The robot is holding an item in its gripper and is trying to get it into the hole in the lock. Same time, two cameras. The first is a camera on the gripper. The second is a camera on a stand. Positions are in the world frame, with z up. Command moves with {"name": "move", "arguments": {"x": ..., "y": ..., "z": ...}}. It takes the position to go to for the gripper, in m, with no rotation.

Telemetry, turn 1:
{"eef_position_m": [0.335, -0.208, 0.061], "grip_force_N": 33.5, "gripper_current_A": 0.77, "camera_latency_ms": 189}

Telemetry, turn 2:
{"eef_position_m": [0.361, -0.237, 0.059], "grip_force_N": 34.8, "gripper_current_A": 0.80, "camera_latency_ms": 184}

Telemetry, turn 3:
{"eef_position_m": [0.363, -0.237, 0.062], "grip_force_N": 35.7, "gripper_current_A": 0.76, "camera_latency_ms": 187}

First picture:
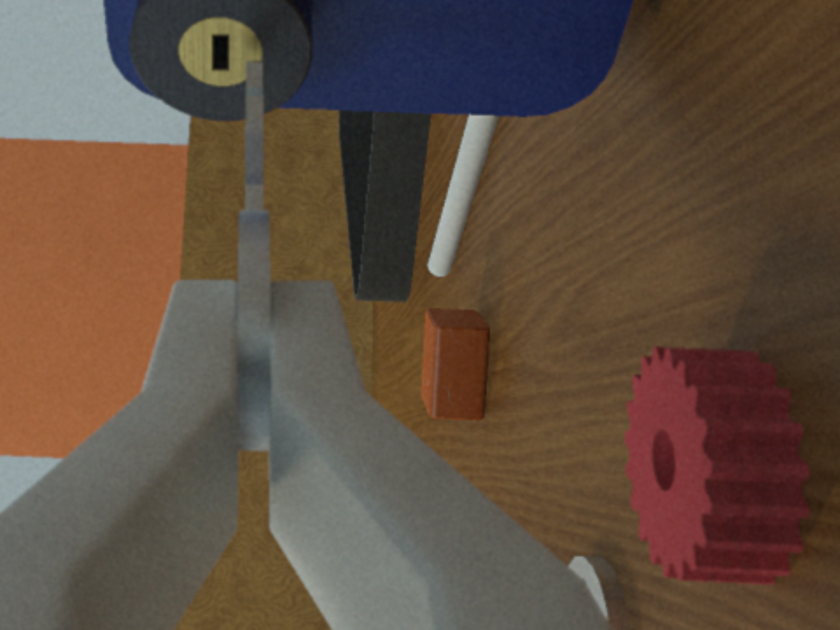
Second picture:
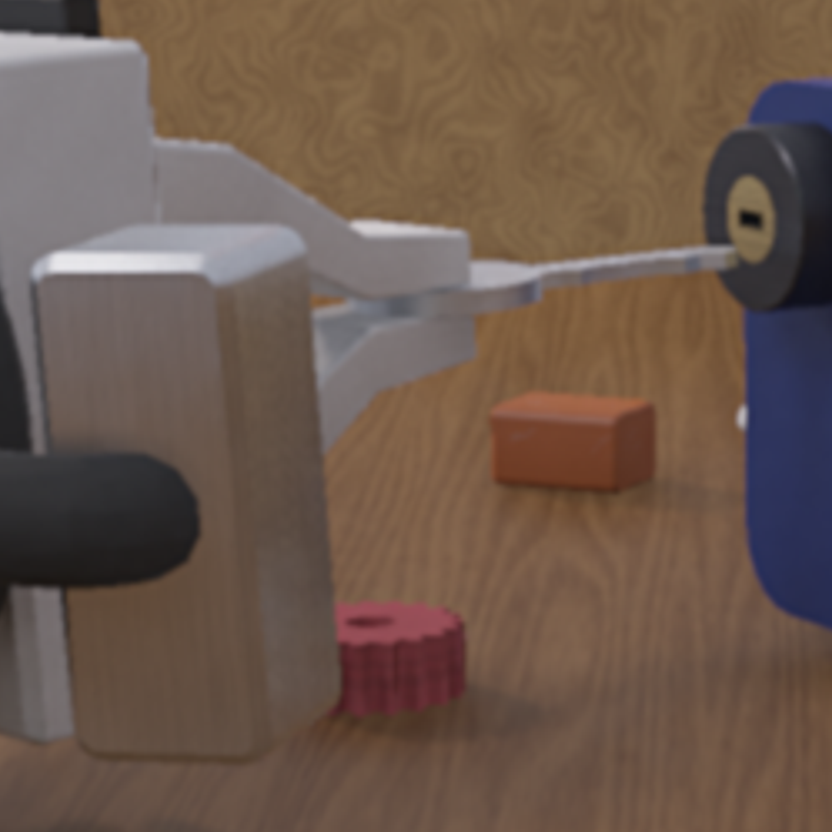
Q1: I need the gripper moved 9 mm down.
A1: {"name": "move", "arguments": {"x": 0.363, "y": -0.237, "z": 0.053}}
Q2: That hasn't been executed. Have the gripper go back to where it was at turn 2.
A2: {"name": "move", "arguments": {"x": 0.361, "y": -0.237, "z": 0.059}}
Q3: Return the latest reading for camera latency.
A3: 187 ms
